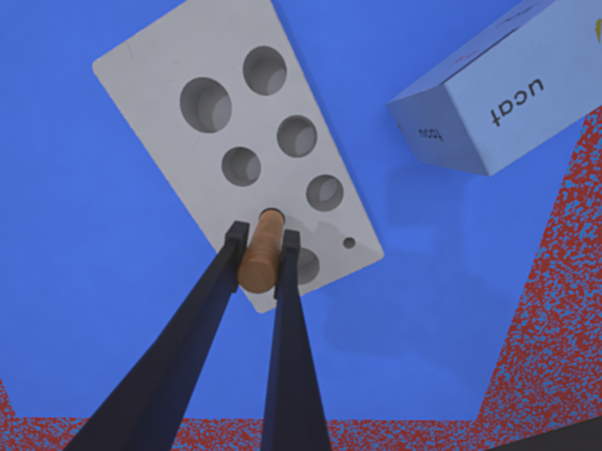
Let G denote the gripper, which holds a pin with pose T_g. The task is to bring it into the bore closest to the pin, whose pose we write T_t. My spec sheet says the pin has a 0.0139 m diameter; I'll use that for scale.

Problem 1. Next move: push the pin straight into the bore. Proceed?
Yes. It's lined up and straight, so guide it straight in.
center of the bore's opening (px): (272, 220)
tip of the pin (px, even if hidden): (271, 221)
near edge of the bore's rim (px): (275, 207)
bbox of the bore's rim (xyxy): [258, 207, 285, 232]
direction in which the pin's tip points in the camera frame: [-0.02, -0.32, 0.95]
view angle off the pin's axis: 18.6°
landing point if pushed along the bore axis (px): (272, 220)
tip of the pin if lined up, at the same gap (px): (271, 221)
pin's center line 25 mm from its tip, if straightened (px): (267, 237)
